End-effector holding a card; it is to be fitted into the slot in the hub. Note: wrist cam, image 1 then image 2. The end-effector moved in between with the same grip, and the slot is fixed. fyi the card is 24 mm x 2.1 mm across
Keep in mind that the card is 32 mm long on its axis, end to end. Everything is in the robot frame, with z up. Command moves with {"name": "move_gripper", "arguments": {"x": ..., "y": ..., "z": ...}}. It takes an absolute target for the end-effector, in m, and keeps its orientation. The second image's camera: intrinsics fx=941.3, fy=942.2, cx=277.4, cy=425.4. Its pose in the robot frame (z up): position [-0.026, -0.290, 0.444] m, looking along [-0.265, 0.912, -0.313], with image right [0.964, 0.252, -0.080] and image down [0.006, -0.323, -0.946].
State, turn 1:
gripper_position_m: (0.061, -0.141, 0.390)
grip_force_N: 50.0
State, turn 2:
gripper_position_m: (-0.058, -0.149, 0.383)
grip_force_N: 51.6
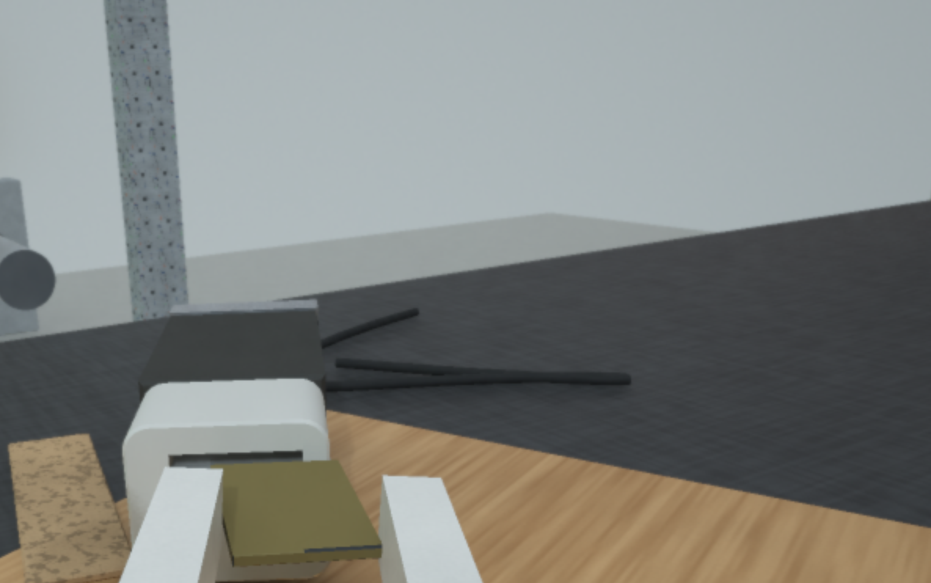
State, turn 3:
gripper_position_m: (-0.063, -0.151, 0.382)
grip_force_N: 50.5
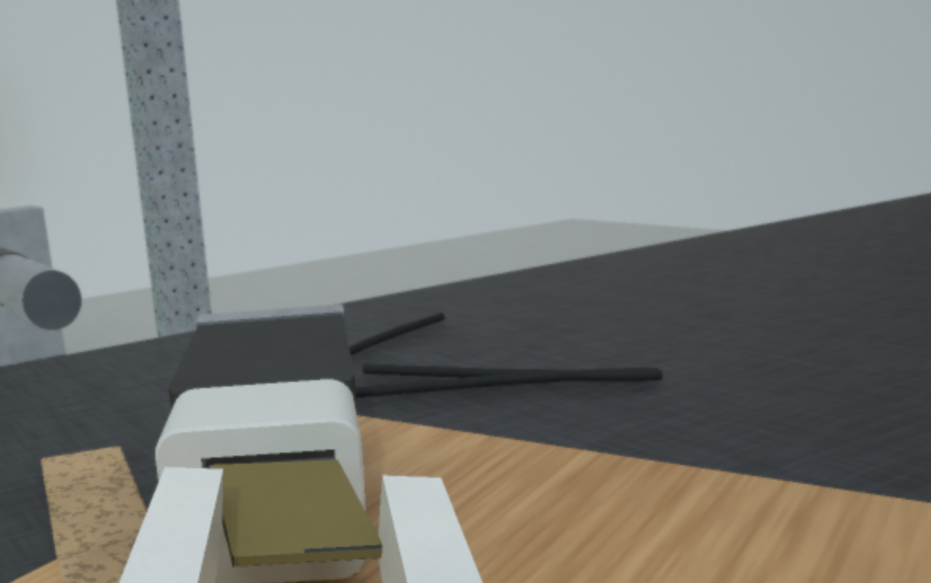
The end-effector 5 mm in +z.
{"name": "move_gripper", "arguments": {"x": -0.063, "y": -0.151, "z": 0.387}}
